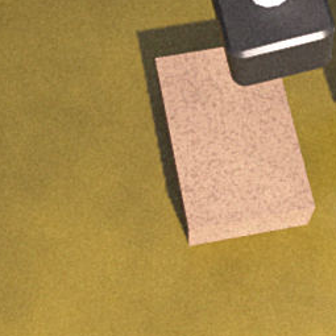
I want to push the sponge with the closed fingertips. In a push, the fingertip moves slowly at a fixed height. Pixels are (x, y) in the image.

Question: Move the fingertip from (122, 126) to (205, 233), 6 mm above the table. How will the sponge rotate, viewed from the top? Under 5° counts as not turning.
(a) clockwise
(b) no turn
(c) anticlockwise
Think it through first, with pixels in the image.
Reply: In the image, it goes mostly down.
The center of mass is at (231, 140). Projected to the push's height, it's at (230, 146).
The push's line passes left of the center of mass.
Pushing down, left of the center of mass, turns it counterclockwise.
Answer: c
